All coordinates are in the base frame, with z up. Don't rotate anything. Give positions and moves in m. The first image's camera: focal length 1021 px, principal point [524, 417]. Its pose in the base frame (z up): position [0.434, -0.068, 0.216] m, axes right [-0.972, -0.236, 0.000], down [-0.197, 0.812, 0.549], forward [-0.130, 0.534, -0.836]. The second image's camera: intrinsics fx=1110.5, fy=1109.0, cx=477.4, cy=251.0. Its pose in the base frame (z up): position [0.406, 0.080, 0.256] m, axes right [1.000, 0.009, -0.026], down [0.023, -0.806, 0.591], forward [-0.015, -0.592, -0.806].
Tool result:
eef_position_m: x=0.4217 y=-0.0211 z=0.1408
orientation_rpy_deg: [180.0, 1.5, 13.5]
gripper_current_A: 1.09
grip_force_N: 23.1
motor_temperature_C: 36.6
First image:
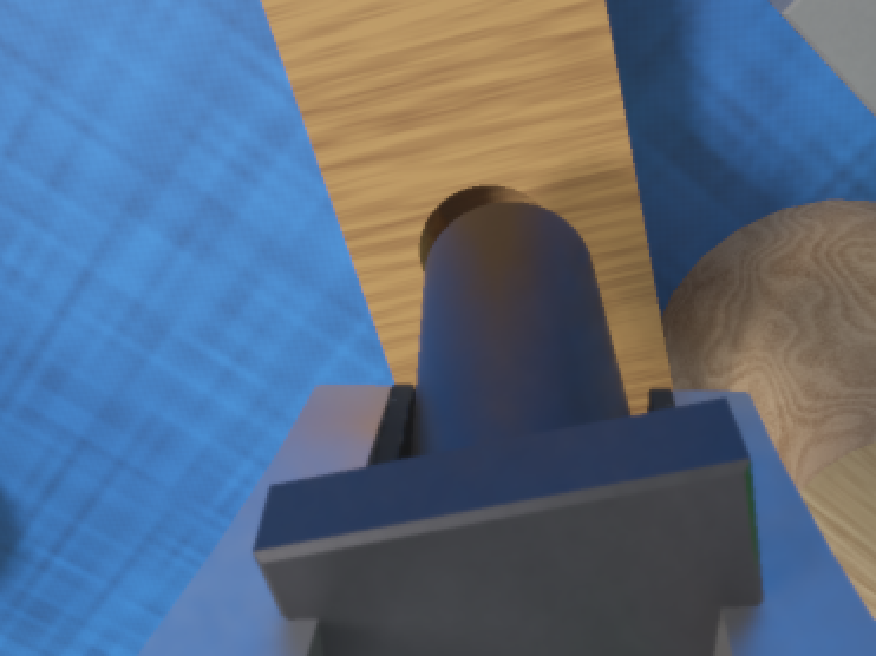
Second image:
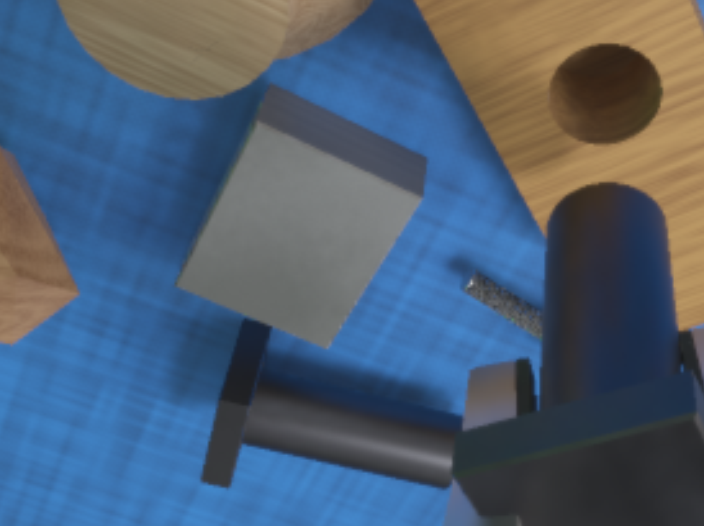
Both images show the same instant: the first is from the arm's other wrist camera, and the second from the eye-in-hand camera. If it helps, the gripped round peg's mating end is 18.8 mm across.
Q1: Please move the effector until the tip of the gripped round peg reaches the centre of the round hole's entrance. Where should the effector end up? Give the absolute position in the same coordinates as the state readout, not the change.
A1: x=0.4225 y=-0.0118 z=0.1153
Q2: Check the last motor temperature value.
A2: 36.6 C
